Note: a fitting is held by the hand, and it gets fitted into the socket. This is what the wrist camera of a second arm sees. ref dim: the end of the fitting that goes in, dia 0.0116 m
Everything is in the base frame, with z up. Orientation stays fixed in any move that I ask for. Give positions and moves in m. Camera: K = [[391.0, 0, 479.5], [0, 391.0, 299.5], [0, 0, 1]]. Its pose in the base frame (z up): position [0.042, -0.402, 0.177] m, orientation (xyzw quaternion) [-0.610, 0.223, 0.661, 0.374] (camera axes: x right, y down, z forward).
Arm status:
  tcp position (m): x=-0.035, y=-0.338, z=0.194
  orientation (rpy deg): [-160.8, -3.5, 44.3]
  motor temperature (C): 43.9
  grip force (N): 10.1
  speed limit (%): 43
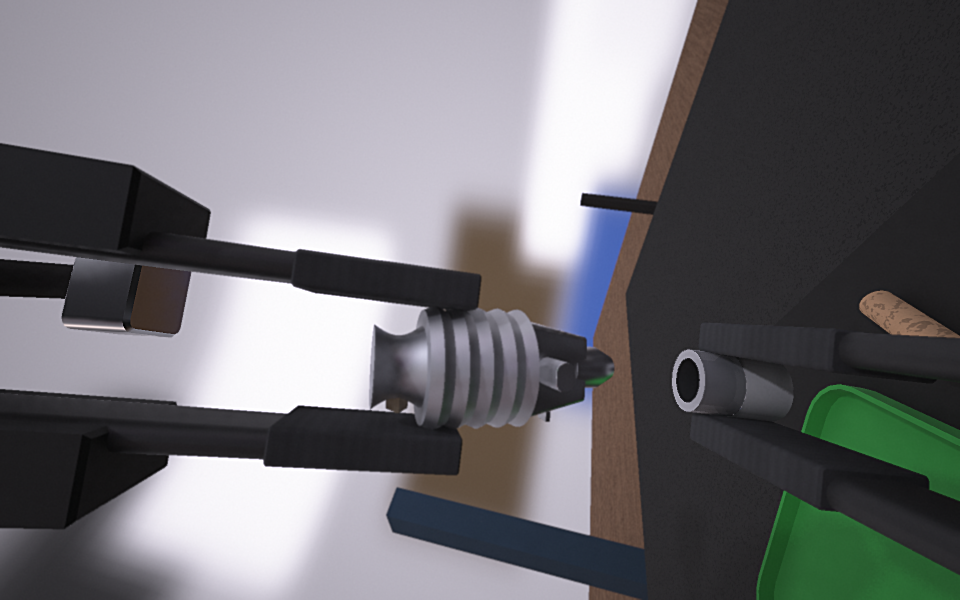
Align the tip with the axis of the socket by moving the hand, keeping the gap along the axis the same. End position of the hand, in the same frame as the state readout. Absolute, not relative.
x=-0.036, y=-0.338, z=0.194

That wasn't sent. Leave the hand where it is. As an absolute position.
x=-0.035, y=-0.338, z=0.194

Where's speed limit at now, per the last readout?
43%
